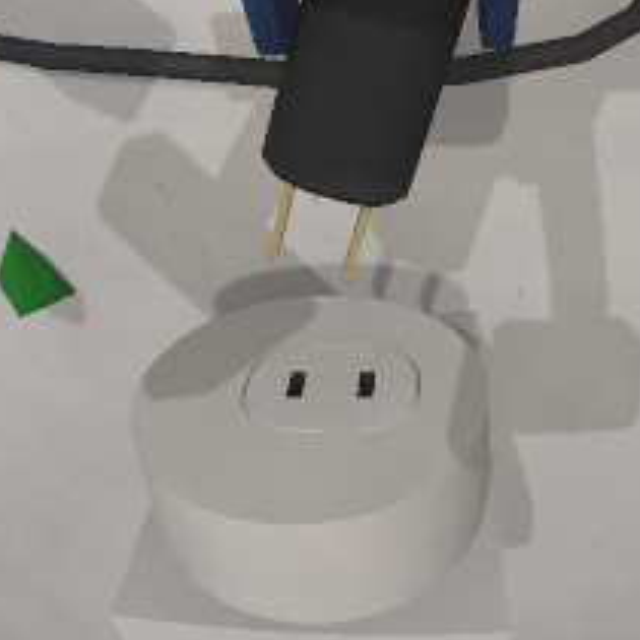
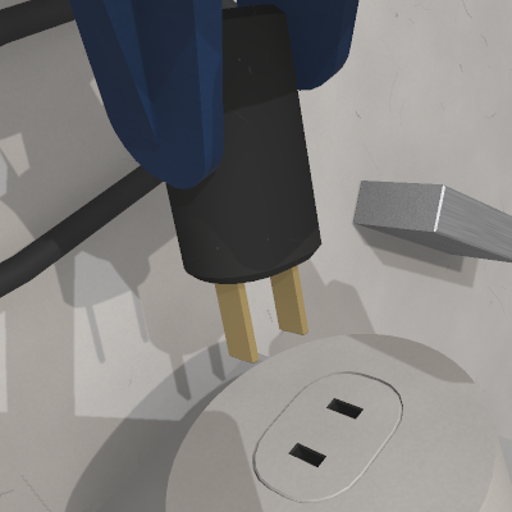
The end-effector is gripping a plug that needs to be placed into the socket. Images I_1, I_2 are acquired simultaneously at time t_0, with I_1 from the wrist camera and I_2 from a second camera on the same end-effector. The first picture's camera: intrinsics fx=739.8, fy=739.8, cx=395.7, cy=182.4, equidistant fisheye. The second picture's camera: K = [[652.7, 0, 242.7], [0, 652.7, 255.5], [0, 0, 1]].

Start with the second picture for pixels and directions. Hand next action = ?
Swing the plug's rear end 14° to the left and 12° nearer to the camera, pivoting on its tip. Move the plug 2.6 mm to the right and 0.8 mm nearer to the camera. Then guide it straight in.
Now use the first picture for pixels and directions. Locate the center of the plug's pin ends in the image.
(310, 262)
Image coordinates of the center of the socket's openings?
(331, 384)
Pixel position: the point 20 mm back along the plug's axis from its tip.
(340, 153)
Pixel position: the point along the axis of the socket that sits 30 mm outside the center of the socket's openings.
(315, 237)
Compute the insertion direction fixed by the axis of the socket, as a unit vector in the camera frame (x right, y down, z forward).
[0.04, 0.92, 0.38]
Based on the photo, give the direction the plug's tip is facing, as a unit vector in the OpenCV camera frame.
[-0.28, 0.90, 0.34]
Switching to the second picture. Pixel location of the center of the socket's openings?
(326, 431)
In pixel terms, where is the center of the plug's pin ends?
(270, 345)
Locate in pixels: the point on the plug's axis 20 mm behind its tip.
(250, 240)
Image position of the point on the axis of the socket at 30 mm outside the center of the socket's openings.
(272, 317)
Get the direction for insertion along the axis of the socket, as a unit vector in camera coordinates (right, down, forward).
[0.38, 0.80, 0.48]
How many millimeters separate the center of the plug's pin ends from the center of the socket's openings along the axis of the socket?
24.1 mm
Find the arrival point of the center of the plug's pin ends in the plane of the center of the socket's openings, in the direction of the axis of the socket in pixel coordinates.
(313, 433)
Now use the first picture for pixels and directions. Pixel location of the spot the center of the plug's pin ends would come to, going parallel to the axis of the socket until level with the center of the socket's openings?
(322, 377)
